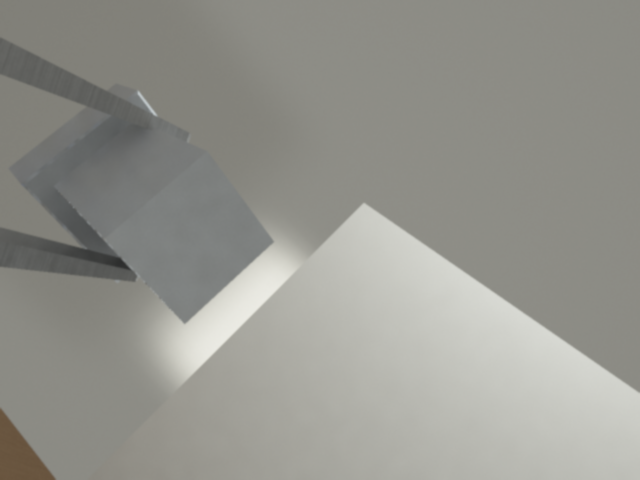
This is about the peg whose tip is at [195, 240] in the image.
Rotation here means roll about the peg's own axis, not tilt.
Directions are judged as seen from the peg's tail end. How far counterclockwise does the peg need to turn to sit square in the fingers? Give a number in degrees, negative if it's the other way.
-31

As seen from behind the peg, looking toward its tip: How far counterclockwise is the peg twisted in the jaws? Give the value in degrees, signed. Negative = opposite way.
+31

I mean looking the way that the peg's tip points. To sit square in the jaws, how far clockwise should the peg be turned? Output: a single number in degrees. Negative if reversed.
+31

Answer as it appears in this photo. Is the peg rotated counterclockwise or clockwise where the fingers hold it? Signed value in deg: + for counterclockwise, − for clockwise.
-31
